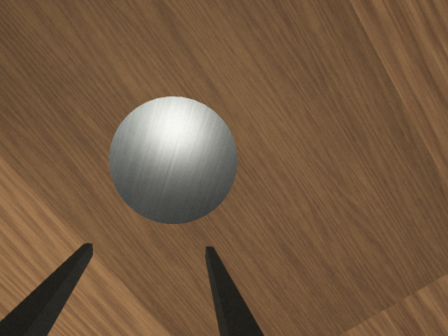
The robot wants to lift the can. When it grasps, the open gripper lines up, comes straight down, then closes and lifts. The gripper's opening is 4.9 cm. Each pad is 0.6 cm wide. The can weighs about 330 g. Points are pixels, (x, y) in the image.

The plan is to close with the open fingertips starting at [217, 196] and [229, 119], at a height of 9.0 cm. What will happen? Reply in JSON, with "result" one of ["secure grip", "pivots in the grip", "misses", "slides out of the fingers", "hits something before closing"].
{"result": "slides out of the fingers"}
